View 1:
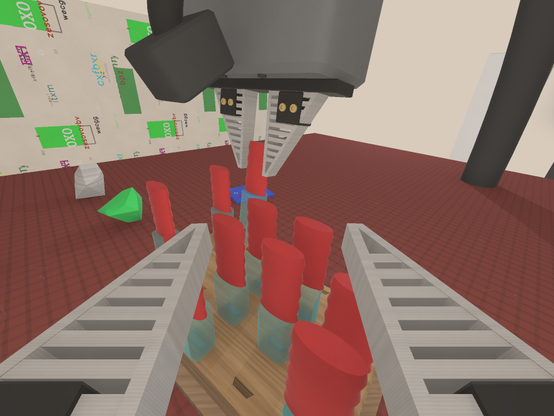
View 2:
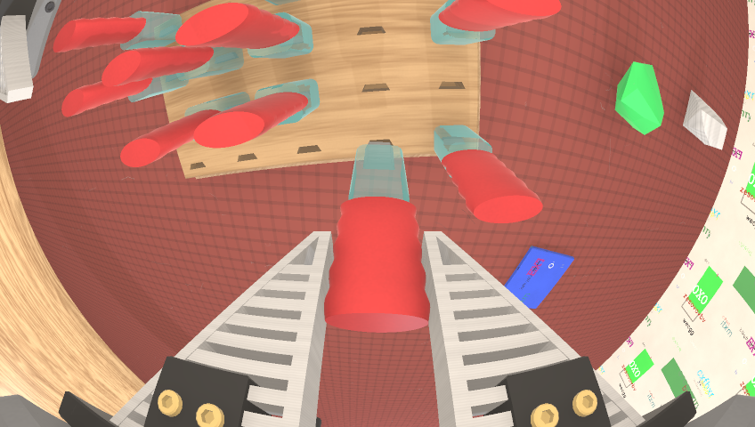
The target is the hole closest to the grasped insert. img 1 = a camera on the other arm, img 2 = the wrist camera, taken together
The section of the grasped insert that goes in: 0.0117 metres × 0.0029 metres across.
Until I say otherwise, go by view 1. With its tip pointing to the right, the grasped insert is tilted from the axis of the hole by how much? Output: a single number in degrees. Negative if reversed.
-6
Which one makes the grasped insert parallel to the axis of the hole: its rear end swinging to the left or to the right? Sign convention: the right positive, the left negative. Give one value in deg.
-6
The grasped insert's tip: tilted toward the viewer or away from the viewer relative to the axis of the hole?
toward
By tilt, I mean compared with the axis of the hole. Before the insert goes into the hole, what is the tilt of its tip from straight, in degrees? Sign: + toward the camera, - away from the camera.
+5°
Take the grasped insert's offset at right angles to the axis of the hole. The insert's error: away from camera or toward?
Toward the camera.
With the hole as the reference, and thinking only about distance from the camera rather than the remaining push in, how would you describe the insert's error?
Closer to the camera than the target
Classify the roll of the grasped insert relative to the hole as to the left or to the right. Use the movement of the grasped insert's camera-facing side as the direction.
left
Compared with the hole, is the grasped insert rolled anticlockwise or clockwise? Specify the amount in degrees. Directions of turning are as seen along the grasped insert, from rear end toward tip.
6° clockwise
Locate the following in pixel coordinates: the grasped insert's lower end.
(249, 243)
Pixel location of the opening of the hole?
(250, 250)
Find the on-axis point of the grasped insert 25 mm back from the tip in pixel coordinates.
(252, 215)
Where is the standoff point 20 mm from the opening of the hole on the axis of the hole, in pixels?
(250, 231)
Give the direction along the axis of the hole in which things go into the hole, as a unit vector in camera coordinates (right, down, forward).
[-0.04, 0.89, 0.46]
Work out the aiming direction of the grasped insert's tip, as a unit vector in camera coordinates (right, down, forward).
[-0.14, 0.92, 0.36]
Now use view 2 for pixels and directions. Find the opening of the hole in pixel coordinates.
(379, 143)
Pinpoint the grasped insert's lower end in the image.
(379, 144)
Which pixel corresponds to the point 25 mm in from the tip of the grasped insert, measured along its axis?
(378, 174)
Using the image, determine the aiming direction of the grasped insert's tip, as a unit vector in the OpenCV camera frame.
[0.01, -0.62, 0.78]
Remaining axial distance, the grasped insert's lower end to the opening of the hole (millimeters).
9 mm
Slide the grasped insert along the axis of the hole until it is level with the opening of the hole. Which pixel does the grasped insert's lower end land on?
(379, 139)
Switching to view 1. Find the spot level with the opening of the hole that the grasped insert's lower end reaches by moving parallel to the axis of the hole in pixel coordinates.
(249, 251)
